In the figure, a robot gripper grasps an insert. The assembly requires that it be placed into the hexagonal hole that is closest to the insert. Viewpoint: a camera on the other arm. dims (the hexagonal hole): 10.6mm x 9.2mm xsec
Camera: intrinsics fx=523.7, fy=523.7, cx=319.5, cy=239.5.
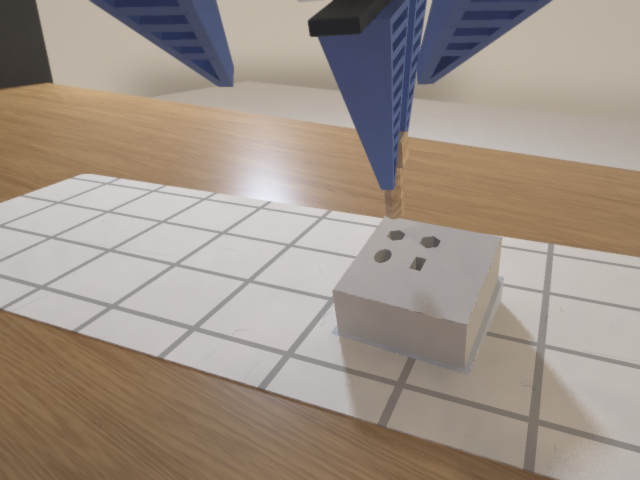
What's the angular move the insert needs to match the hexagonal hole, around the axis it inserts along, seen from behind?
8.4 degrees clockwise
